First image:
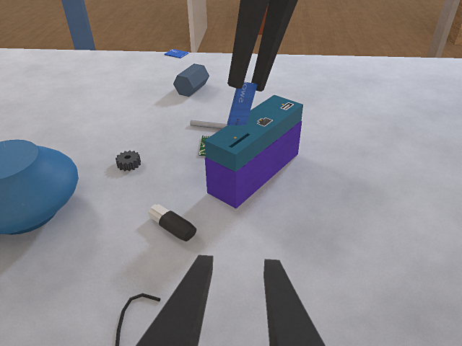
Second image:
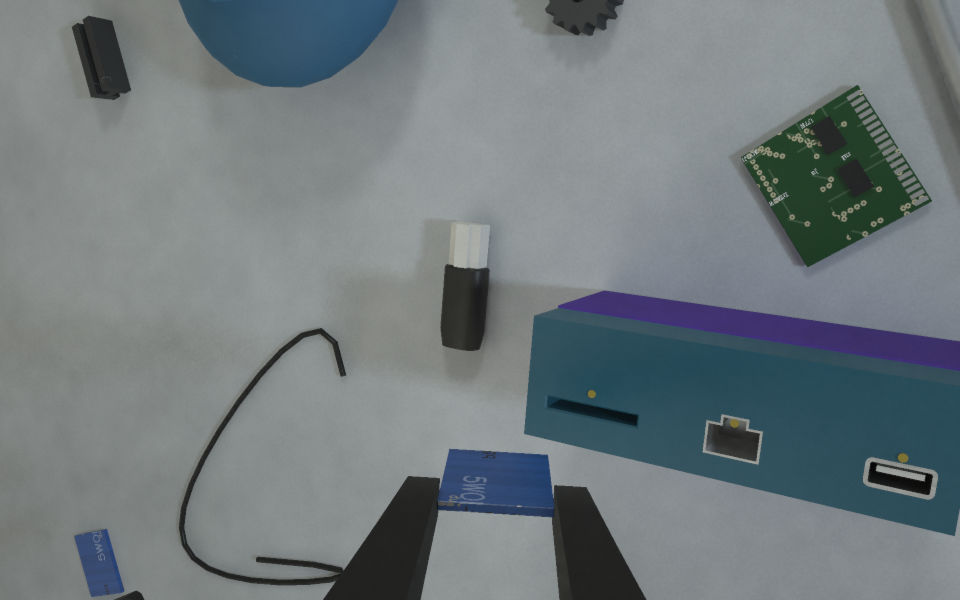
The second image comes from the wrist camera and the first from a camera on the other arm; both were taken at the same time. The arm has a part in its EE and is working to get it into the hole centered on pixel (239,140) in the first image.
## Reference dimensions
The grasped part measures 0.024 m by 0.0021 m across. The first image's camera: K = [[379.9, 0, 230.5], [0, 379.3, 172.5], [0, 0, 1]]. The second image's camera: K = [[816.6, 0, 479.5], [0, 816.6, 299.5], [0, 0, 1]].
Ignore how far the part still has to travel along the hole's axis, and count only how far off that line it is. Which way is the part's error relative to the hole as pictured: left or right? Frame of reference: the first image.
Left
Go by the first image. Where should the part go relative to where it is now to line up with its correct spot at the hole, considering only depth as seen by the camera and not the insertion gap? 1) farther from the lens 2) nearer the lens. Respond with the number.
1
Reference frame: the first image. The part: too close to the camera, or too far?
Too close
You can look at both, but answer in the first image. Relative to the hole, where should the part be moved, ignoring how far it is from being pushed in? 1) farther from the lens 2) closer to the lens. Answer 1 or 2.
1
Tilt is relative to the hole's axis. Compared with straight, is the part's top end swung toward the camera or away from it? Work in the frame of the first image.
The top end is swung away from the camera.
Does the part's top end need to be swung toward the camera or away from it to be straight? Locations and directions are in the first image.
The top end needs to be swung toward the camera.
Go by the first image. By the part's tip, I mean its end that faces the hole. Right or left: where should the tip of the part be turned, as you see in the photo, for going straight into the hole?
right
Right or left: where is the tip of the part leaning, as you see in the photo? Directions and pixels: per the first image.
left
